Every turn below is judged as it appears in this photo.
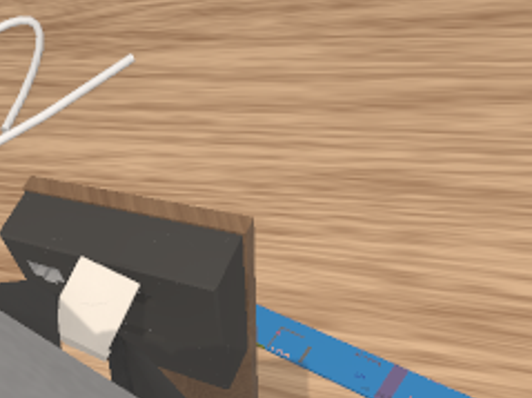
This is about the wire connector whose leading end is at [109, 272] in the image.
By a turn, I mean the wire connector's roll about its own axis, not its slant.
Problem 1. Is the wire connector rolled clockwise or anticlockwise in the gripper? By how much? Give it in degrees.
14 degrees anticlockwise
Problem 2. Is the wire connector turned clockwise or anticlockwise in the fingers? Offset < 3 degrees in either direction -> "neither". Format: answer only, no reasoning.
Anticlockwise
